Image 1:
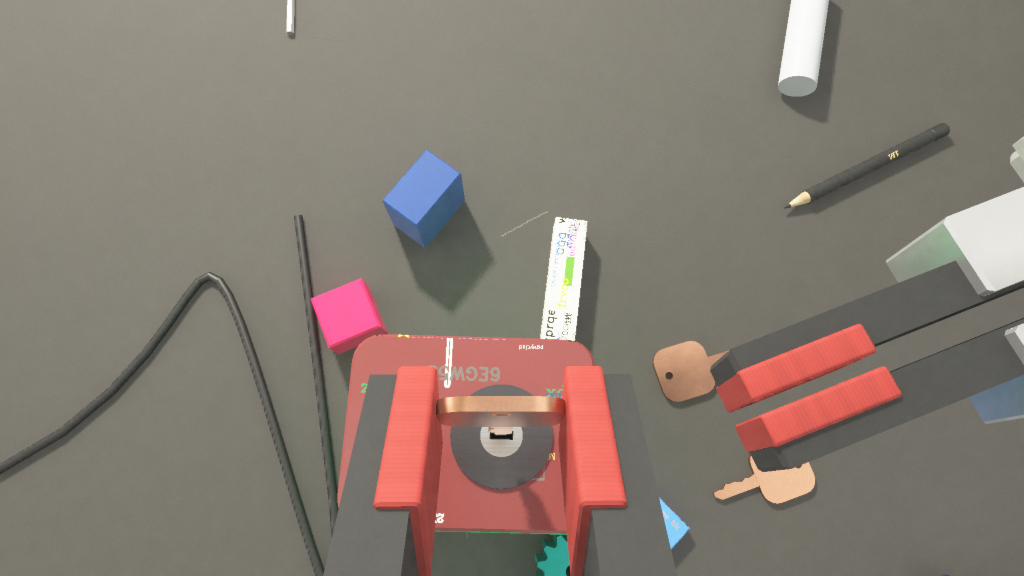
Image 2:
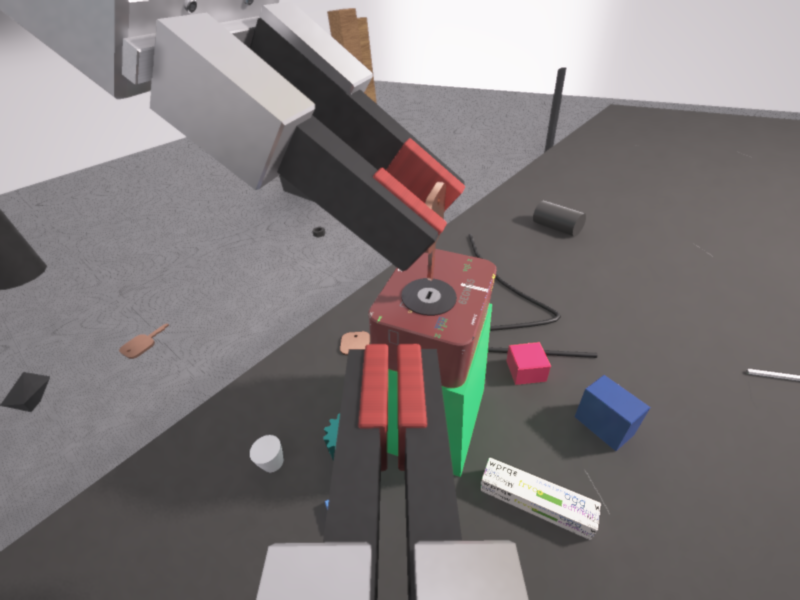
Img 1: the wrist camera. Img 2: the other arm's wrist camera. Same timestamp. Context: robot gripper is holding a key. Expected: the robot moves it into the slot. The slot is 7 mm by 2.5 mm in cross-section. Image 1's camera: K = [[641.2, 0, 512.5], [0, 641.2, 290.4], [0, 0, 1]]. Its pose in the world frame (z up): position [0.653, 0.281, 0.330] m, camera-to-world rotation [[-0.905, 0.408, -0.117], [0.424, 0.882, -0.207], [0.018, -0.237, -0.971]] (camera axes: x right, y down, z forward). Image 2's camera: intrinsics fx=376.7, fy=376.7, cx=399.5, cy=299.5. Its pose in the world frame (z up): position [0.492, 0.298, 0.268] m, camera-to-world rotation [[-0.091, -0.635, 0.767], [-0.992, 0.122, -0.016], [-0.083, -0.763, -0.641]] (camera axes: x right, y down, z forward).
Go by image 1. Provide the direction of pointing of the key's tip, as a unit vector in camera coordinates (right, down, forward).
[-0.03, 0.32, 0.95]
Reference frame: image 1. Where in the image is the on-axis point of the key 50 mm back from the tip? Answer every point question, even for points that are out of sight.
(501, 404)
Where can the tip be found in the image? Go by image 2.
(430, 279)
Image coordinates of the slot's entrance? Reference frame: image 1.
(501, 435)
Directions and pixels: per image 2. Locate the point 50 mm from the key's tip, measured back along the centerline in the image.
(435, 191)
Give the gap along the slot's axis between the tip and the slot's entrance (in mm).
10.9 mm
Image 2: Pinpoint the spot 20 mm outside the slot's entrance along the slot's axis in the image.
(431, 266)
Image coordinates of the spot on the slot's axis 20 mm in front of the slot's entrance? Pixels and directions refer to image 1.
(501, 426)
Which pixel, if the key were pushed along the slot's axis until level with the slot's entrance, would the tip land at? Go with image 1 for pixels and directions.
(499, 435)
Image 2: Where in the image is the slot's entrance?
(429, 295)
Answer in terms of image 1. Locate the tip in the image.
(499, 430)
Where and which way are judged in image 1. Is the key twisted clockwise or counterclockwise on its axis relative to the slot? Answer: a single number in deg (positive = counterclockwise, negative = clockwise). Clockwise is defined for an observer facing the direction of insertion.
2
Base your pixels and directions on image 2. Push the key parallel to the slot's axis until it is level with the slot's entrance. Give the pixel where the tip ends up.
(429, 294)
